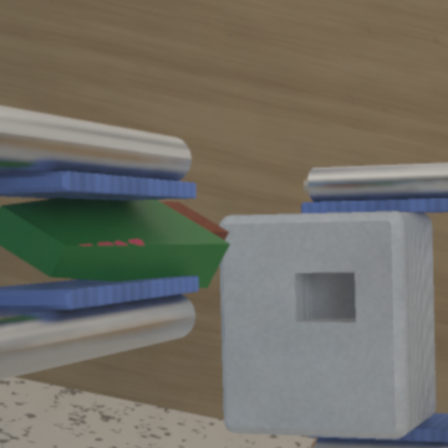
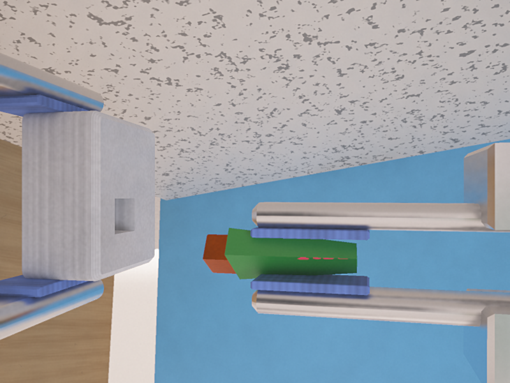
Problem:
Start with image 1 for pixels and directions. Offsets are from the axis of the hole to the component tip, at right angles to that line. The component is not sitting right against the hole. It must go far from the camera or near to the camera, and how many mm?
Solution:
Near to the camera, by 10.8 mm.
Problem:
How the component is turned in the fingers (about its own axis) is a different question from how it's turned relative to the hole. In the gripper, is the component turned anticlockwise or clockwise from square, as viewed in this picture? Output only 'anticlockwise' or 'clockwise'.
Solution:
clockwise
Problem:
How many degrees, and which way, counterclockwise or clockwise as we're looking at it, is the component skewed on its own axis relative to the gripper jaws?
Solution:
30.3 degrees clockwise
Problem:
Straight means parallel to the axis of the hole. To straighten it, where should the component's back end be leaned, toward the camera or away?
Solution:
It should be leaned away from the camera.
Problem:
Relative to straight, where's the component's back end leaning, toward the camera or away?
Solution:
It's leaning toward the camera.
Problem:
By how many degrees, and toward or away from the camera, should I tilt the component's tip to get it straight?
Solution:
2.4 degrees, toward the camera.
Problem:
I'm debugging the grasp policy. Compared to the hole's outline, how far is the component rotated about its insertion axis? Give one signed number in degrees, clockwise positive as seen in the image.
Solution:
30.3°
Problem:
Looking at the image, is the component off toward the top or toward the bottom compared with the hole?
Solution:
It's off toward the top of the image.
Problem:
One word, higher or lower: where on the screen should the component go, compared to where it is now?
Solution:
lower
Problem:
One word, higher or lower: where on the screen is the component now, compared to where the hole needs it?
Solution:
higher
